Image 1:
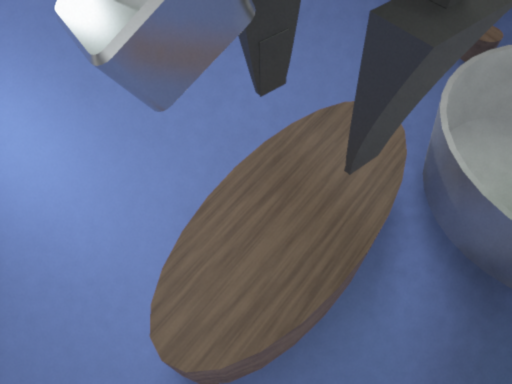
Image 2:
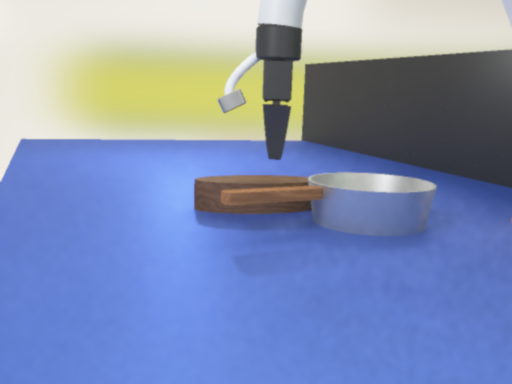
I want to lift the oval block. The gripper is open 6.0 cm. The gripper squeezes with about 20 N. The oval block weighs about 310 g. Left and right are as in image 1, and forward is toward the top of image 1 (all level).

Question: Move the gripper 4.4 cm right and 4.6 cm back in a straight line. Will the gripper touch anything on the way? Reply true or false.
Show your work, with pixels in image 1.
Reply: Path of the gripper's tip: [312, 123] to [429, 202]
Height above the table: 7.4 cm to 7.4 cm
Nothing is in the way.
Answer: false
